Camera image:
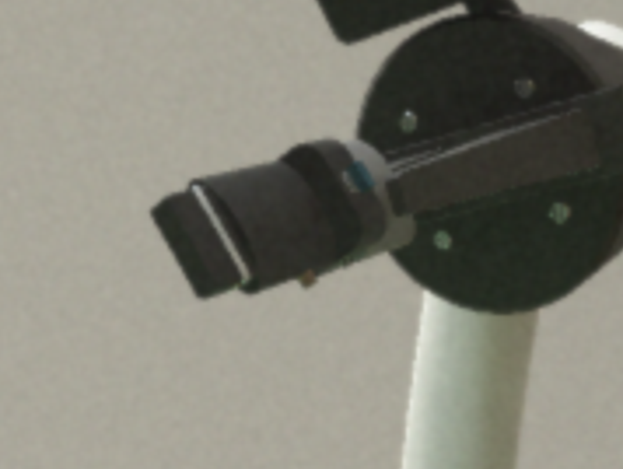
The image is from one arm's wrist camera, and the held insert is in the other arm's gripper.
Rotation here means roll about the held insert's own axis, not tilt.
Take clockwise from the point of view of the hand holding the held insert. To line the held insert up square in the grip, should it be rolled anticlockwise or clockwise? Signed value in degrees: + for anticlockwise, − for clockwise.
+18
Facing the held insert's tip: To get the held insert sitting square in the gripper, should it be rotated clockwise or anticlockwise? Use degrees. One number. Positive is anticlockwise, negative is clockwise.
-18
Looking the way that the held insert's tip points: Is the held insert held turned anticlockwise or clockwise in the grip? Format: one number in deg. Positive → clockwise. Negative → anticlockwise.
+18
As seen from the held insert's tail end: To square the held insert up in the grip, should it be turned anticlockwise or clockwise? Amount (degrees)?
18° anticlockwise
